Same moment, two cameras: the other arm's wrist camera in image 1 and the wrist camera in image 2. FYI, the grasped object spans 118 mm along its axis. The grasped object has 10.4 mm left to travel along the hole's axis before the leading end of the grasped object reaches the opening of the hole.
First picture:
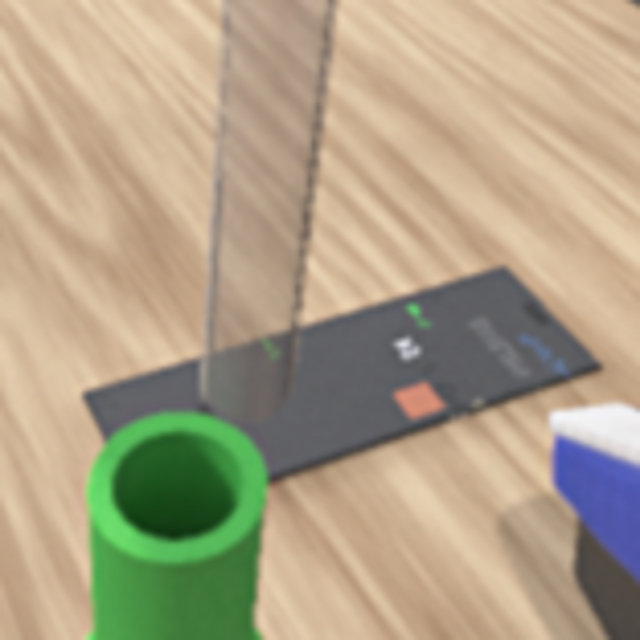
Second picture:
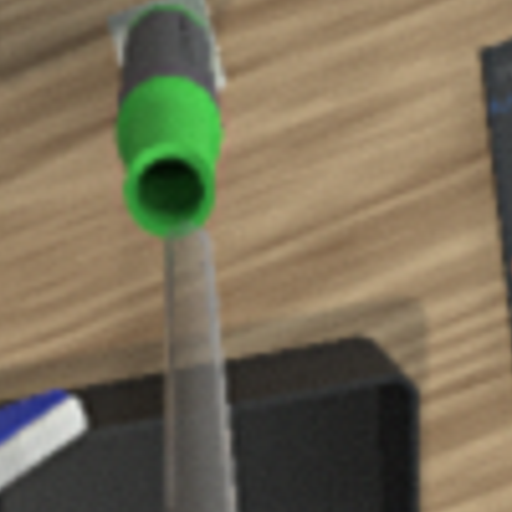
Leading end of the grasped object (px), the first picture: (247, 385)
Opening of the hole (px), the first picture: (177, 484)
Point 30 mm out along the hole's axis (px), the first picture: (182, 274)
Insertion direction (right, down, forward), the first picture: [-0.11, 0.77, 0.63]
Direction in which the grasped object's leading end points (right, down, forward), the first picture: [-0.12, 0.77, 0.62]
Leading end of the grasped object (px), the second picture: (187, 247)
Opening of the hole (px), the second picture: (170, 192)
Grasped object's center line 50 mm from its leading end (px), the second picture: (193, 365)
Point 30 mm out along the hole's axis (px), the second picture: (171, 248)
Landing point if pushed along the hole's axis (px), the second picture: (186, 228)
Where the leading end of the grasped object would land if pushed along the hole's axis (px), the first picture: (242, 451)

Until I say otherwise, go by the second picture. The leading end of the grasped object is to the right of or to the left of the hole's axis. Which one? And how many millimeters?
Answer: Right, 3.0 mm

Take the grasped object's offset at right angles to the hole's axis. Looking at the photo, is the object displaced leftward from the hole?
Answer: No

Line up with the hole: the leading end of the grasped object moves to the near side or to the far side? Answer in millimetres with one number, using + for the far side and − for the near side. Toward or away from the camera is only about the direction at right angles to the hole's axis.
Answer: -6.9

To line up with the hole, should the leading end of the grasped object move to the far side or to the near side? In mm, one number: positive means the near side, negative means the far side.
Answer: 6.9

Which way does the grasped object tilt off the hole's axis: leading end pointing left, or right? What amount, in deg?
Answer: 0°
